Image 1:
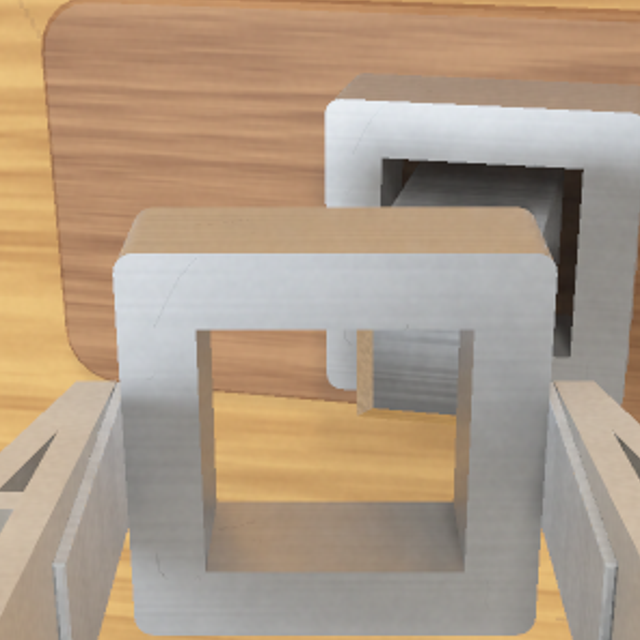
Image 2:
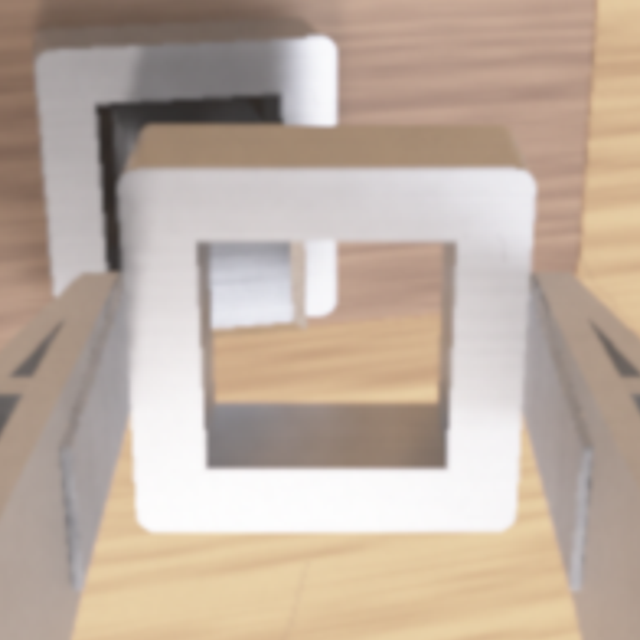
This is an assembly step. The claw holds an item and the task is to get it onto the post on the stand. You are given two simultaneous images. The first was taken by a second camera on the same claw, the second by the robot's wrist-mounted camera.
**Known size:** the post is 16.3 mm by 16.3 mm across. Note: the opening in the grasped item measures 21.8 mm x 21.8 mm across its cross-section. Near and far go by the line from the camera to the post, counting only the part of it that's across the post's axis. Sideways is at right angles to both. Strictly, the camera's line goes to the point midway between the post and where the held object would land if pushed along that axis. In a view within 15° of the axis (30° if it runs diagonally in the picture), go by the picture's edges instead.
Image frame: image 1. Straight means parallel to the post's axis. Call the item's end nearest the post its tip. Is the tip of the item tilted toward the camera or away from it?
away
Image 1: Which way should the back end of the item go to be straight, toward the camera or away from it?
Away from the camera, by 7°.
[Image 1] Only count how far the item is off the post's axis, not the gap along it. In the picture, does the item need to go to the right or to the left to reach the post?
It needs to go to the right.
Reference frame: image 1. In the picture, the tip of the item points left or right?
left
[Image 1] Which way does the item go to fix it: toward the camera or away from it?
Toward the camera, 3 mm.
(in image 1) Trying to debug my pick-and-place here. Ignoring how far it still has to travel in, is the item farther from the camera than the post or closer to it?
Farther
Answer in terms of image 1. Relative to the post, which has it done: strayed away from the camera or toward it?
away
